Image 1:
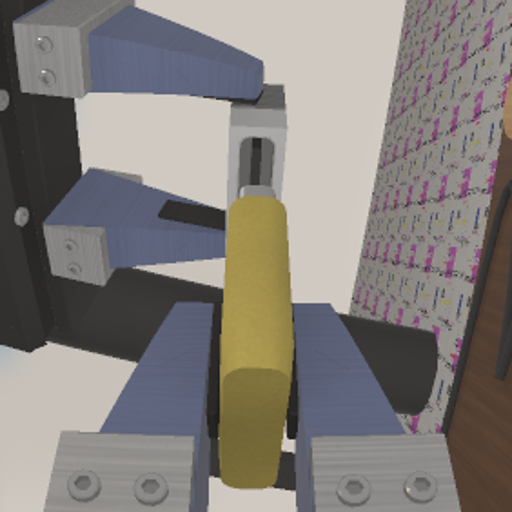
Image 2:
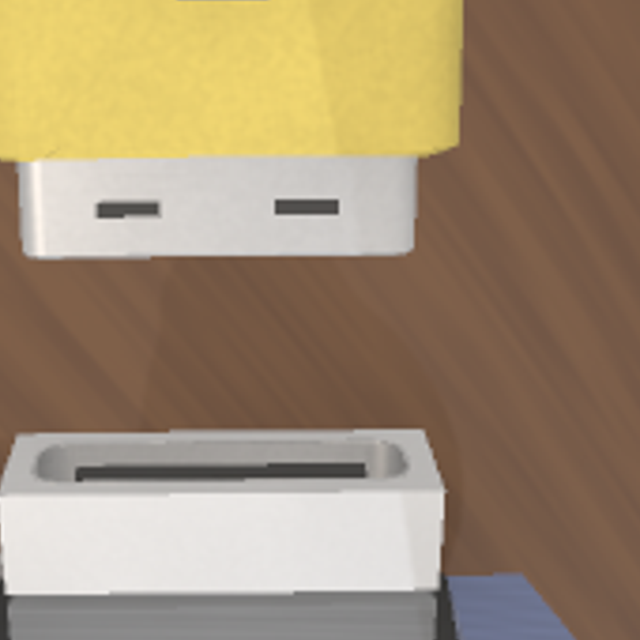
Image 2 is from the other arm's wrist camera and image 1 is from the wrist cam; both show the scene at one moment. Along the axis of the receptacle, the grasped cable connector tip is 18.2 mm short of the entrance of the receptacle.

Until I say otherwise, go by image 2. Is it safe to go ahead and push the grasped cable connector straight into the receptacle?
Yes. It's lined up and straight, so guide it straight in.
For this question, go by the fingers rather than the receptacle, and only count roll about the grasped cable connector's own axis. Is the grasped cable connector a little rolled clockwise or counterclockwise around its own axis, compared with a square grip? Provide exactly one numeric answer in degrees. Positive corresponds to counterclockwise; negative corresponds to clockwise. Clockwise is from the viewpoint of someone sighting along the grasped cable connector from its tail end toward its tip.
-2.6
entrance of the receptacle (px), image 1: (254, 196)
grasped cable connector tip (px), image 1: (253, 246)
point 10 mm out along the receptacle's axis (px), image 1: (253, 222)
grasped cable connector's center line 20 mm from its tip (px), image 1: (253, 315)
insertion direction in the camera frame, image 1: [-0.01, -0.66, 0.75]
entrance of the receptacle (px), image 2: (220, 460)
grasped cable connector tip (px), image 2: (218, 244)
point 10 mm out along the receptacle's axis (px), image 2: (219, 344)
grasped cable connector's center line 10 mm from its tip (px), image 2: (216, 116)
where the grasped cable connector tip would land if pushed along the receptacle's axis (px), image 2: (220, 460)
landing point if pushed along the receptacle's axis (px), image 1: (254, 196)
